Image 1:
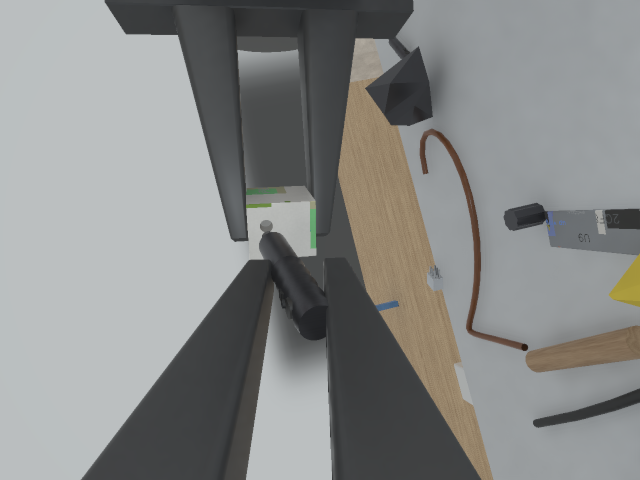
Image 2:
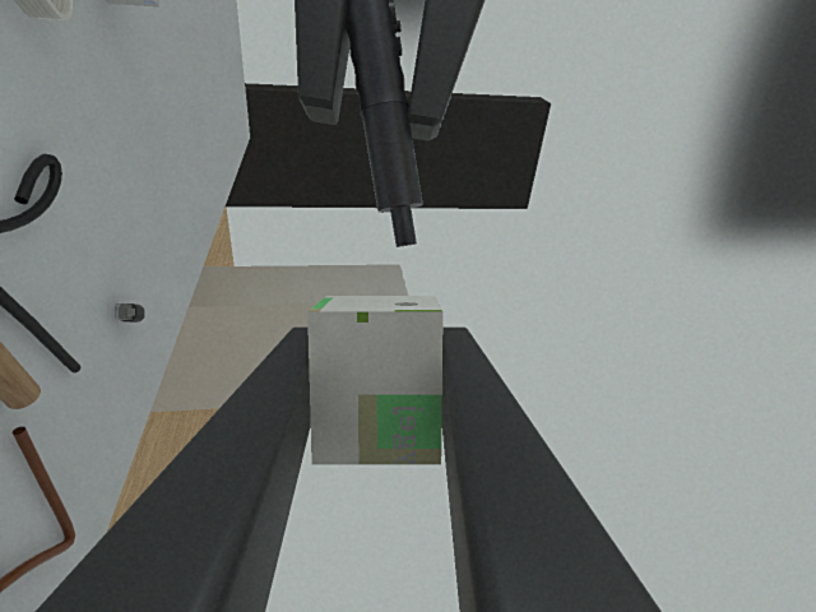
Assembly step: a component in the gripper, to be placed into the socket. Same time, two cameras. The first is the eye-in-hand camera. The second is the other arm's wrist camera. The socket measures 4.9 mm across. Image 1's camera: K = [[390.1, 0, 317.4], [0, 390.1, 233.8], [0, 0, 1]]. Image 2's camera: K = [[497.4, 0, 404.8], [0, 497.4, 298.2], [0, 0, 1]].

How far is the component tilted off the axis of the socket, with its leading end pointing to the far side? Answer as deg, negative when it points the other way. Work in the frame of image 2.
-4
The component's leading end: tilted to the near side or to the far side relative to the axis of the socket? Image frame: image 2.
Near side
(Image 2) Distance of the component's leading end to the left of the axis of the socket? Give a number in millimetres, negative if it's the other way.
0.0
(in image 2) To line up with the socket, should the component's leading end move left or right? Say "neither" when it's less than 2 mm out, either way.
neither
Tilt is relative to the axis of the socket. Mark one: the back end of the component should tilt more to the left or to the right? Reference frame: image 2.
right
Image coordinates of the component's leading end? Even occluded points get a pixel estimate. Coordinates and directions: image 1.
(267, 236)
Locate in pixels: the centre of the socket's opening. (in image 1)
(266, 226)
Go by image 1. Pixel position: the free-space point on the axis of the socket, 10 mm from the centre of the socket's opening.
(267, 234)
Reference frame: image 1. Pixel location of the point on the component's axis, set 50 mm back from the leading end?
(314, 316)
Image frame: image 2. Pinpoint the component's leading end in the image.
(406, 245)
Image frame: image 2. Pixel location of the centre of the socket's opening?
(406, 304)
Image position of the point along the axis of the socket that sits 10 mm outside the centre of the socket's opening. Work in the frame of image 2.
(406, 255)
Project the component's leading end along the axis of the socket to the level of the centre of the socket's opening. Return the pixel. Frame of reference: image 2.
(406, 304)
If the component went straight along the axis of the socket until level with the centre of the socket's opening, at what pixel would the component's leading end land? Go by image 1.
(266, 226)
